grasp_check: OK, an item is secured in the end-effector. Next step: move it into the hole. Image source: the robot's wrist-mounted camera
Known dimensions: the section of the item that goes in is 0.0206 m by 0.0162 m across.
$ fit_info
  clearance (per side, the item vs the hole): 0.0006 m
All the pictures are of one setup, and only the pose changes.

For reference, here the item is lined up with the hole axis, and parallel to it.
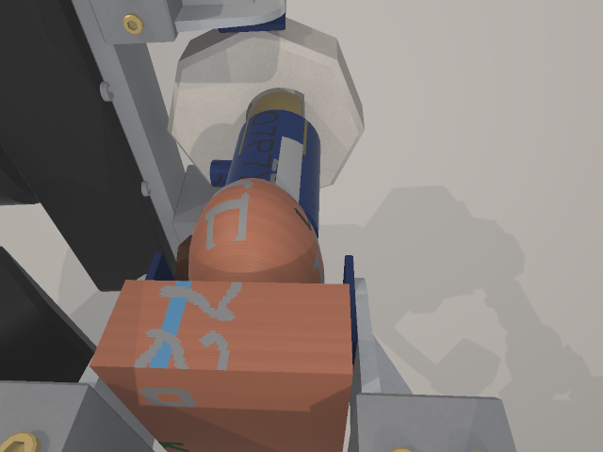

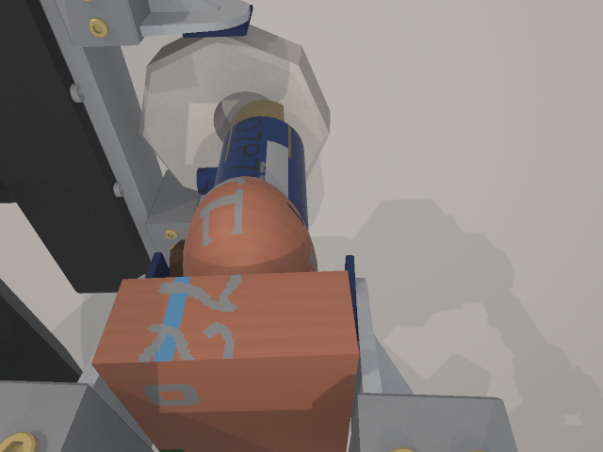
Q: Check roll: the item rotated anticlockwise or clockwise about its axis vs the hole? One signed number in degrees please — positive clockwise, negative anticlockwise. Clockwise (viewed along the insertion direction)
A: 0

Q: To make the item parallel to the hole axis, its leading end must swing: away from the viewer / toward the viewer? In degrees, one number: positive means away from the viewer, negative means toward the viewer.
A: -2

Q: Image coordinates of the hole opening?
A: (249, 125)

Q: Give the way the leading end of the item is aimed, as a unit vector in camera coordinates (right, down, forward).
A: [-0.03, -0.69, 0.72]

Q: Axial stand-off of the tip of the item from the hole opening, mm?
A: 2.4 mm

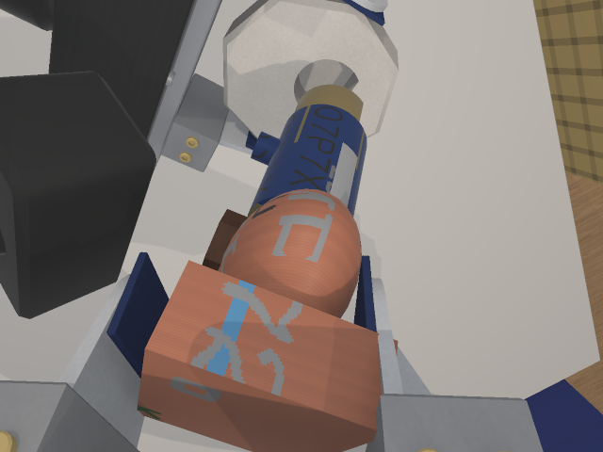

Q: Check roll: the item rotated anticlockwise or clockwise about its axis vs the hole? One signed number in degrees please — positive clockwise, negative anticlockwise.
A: -9

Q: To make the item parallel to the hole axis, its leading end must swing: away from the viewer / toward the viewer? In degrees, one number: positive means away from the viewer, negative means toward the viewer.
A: 2

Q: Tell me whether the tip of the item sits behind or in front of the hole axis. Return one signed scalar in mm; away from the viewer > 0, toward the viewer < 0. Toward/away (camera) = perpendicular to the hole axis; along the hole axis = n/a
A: -4.9

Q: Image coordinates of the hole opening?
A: (326, 91)

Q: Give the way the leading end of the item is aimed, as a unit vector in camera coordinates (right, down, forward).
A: [0.22, -0.74, 0.64]

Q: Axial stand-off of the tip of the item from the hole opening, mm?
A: 21.3 mm

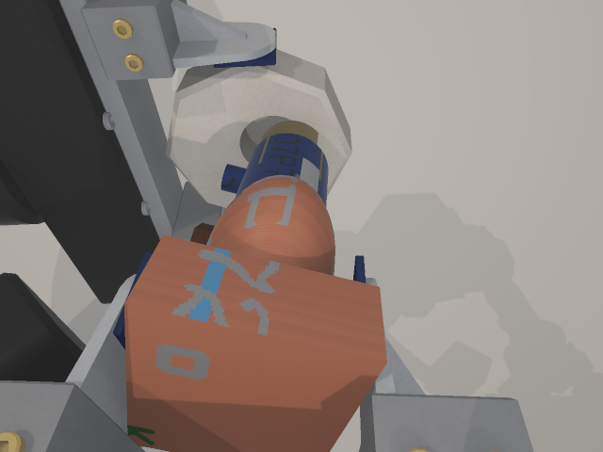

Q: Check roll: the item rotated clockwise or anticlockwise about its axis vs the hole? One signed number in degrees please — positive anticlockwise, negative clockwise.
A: -15

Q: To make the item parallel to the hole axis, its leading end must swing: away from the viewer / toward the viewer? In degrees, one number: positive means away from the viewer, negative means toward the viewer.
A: -9

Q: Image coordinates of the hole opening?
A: (274, 146)

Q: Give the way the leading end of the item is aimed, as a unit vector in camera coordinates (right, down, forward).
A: [0.08, -0.60, 0.80]

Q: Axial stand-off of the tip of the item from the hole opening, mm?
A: 1.8 mm

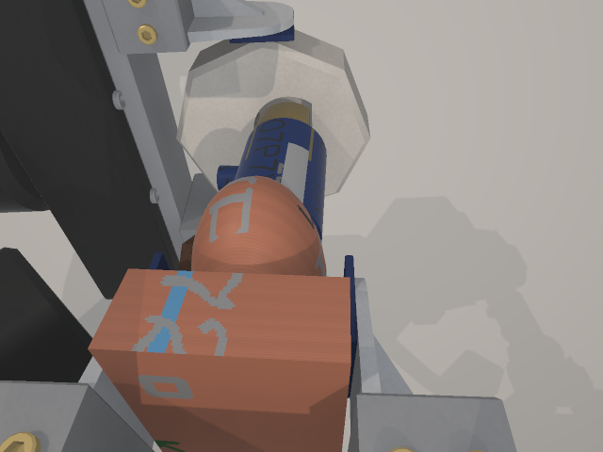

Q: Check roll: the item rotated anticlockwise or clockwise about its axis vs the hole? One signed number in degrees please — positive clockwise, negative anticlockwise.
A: 0

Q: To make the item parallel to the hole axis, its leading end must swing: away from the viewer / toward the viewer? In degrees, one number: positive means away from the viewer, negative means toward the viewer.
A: -1

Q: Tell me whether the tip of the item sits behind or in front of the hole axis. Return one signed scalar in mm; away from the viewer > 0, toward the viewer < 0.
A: 0.3

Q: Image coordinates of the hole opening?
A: (290, 130)

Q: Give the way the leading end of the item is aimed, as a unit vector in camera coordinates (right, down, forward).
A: [0.08, -0.68, 0.73]

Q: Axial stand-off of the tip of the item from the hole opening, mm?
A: 0.5 mm

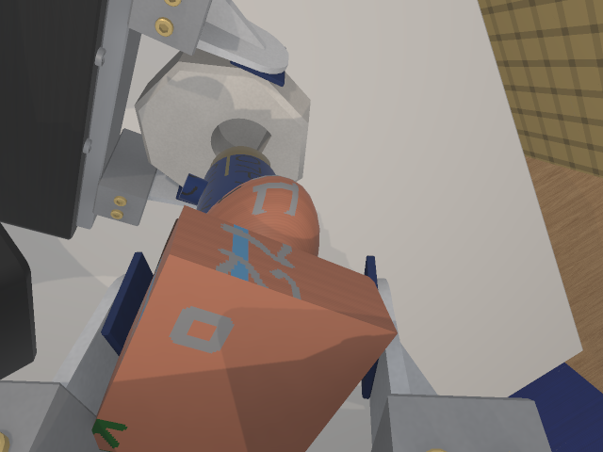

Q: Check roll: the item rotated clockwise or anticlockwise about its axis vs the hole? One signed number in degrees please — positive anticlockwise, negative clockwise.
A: -1

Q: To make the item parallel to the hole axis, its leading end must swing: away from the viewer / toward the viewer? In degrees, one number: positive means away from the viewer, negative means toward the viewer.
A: -22

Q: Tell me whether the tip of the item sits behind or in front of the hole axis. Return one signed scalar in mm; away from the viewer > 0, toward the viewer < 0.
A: 1.9

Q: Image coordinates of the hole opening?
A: (243, 146)

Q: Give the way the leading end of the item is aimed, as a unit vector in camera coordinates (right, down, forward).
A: [-0.12, -0.47, 0.87]

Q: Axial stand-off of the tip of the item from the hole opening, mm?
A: 12.4 mm

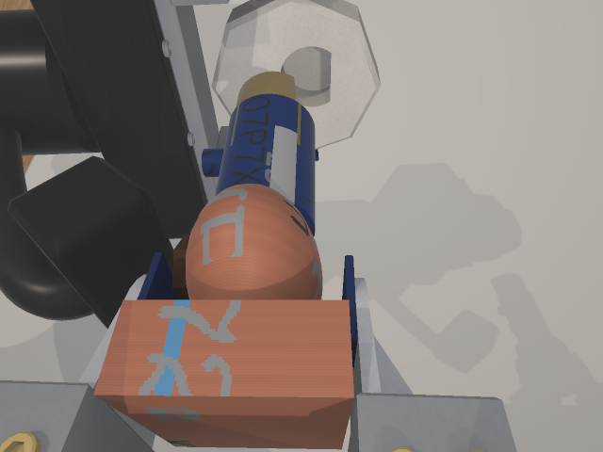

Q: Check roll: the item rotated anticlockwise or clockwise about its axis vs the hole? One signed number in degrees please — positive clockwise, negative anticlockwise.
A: 0

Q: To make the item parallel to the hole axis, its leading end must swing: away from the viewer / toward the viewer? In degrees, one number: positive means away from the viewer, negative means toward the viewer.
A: 6

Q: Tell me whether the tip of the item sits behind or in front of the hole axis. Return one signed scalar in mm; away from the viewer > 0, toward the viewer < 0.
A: -6.6

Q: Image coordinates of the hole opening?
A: (311, 78)

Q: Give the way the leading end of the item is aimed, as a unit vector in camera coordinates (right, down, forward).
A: [0.02, -0.80, 0.60]

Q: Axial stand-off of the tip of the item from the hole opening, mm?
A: 30.6 mm

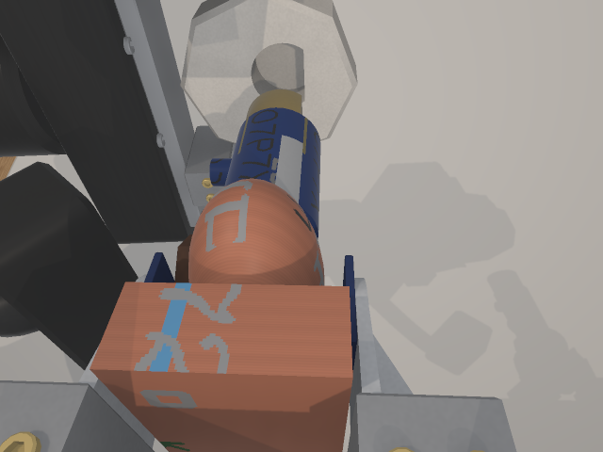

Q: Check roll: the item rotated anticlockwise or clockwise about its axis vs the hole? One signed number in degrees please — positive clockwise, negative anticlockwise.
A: 0

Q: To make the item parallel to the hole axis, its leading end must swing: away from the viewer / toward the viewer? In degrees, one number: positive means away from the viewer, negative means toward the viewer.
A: 0

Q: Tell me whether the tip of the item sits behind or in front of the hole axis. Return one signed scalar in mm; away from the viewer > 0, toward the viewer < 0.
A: 1.2

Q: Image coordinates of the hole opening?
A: (284, 76)

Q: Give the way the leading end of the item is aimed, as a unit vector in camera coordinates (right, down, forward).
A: [0.05, -0.73, 0.68]

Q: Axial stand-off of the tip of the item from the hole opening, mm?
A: 23.5 mm
